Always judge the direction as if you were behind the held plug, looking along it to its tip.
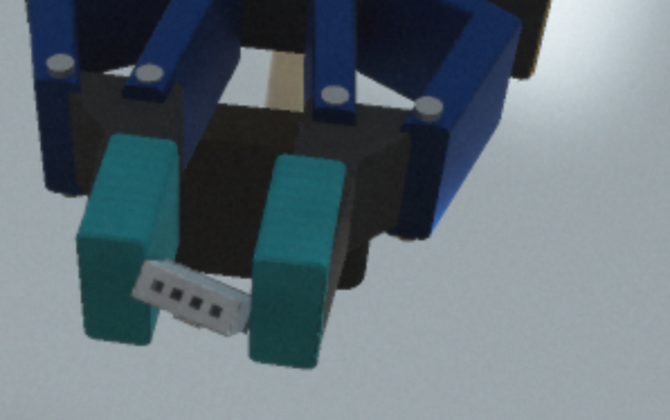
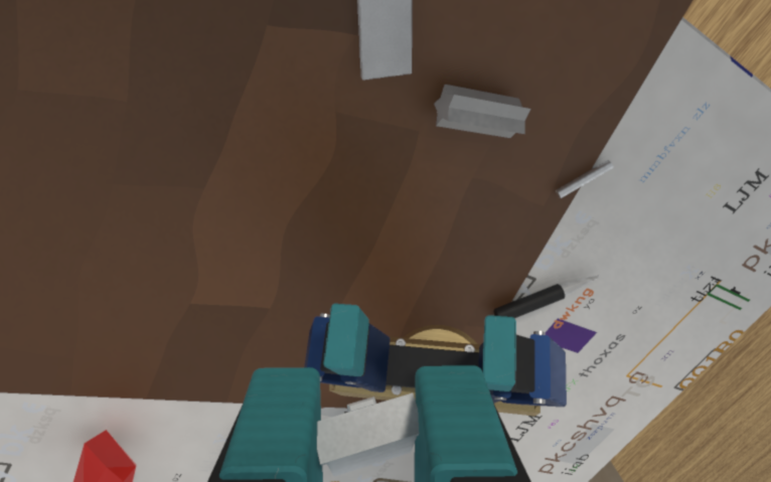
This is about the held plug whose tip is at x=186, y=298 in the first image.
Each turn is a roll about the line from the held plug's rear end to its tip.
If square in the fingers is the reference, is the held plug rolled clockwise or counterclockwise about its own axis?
Counterclockwise

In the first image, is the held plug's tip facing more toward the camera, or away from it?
Toward

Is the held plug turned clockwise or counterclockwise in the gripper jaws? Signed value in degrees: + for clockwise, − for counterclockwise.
-15
